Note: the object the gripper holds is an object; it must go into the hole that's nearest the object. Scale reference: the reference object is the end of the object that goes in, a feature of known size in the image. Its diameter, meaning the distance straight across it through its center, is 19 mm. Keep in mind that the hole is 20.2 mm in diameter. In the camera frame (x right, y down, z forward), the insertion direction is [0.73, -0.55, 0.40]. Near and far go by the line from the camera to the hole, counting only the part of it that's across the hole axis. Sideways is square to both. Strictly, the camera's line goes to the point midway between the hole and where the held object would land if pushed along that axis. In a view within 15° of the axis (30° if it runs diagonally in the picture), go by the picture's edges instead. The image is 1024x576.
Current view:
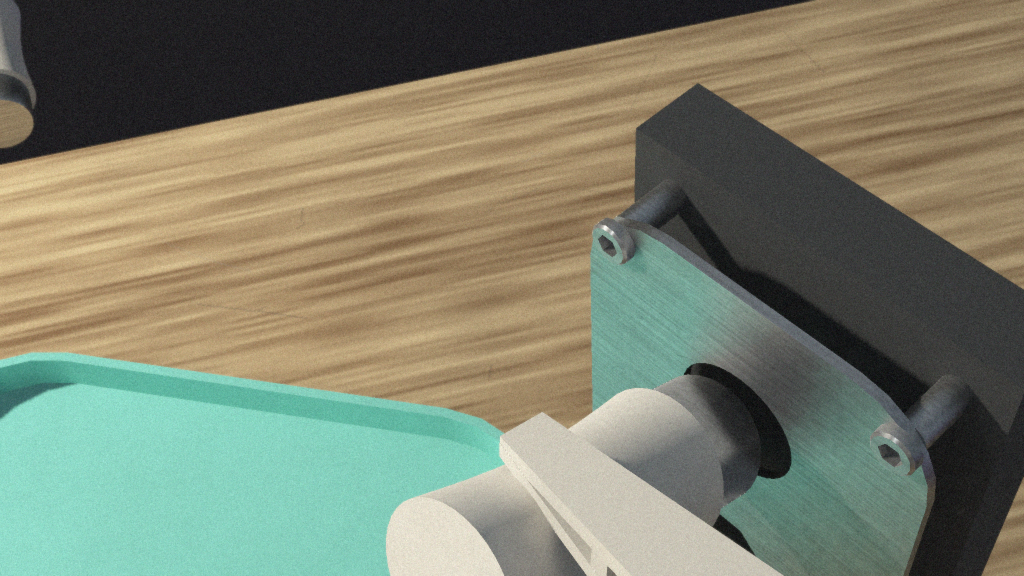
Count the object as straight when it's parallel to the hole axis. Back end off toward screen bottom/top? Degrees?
Toward screen top, 8.0°

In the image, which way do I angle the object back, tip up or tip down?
Tip up

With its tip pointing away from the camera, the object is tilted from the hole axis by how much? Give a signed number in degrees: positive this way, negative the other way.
+20.1

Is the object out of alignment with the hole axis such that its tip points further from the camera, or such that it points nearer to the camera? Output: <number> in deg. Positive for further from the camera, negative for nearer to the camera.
+20.1

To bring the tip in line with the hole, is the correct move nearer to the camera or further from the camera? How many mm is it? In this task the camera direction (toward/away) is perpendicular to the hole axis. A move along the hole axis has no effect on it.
nearer, 3 mm

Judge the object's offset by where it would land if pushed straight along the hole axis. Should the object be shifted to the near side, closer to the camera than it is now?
Yes
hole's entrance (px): [735, 421]
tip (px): [708, 435]
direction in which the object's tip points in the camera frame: [0.70, -0.28, 0.66]
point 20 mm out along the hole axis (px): [637, 508]
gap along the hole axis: 3 mm
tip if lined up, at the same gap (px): [719, 435]
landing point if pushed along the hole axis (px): [724, 421]
